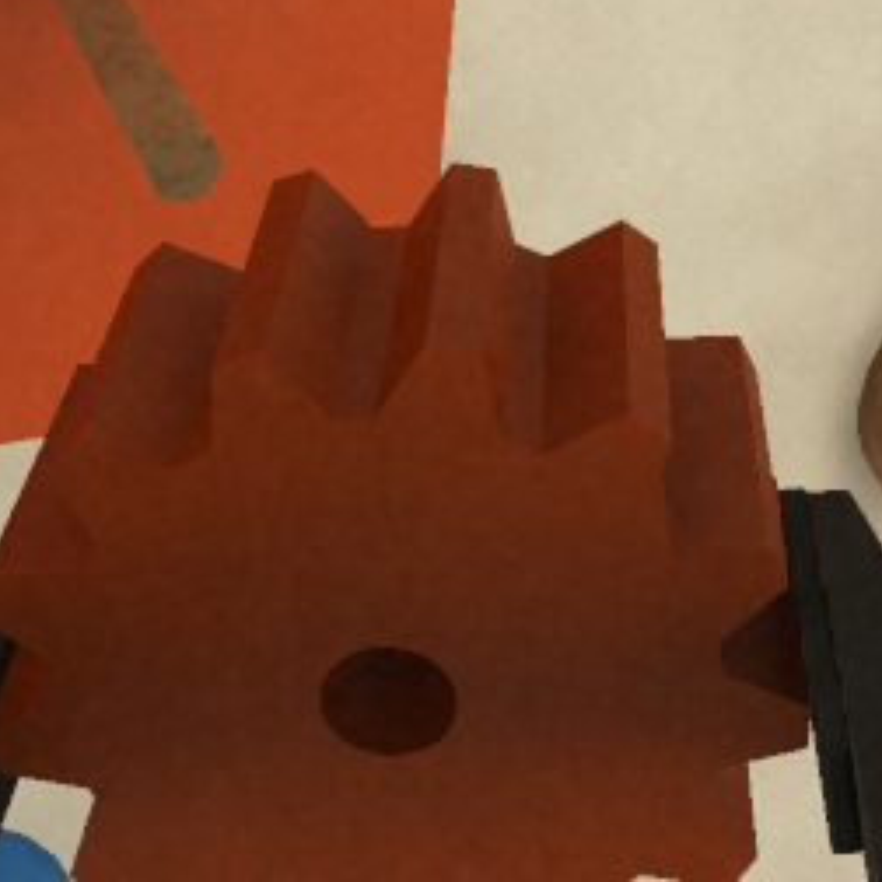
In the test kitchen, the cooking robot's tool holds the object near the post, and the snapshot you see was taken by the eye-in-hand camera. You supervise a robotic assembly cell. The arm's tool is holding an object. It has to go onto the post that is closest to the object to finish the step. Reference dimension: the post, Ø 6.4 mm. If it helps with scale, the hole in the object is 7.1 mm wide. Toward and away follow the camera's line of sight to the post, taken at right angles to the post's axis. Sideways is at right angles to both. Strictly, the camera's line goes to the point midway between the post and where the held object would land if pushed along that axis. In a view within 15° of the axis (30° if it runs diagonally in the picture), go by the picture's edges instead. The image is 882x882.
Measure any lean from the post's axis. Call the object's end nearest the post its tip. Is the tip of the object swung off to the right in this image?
Yes.
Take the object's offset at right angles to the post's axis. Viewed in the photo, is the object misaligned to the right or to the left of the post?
Right
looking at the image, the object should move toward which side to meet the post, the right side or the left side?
the left side
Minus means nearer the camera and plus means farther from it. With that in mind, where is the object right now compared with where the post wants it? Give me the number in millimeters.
-2.6 mm
